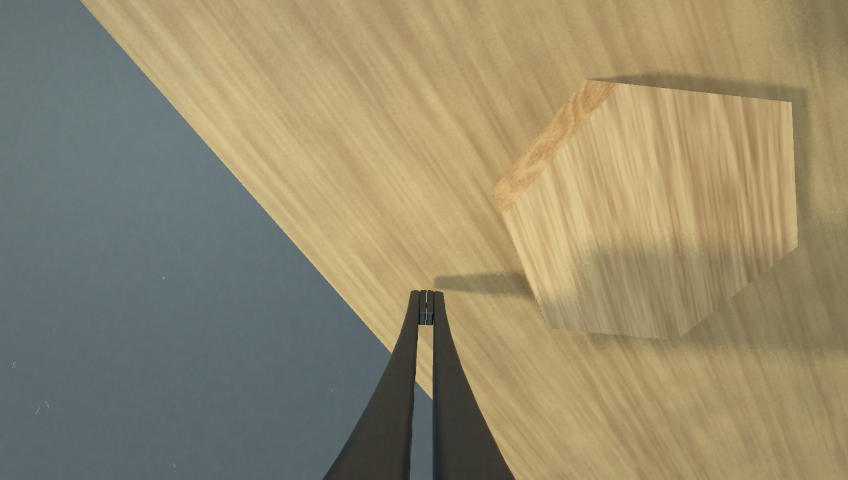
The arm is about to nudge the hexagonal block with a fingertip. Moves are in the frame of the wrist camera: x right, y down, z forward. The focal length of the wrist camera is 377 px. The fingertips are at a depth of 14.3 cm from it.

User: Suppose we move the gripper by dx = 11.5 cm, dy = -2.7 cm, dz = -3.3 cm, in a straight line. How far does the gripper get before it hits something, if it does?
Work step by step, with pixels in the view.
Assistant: Path of the gripper's tip: (426, 295) to (822, 220)
Height above the table: 0.9 cm to 2.6 cm
After 3.1 cm, a finger hits the hexagonal block at (535, 292).
Answer: About 3.1 cm

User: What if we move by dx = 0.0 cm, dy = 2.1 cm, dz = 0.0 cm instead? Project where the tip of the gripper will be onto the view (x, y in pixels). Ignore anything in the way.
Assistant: (426, 351)

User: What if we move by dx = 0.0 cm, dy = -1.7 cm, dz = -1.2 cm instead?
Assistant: (427, 251)

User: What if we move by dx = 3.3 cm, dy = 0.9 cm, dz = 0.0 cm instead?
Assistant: (512, 319)
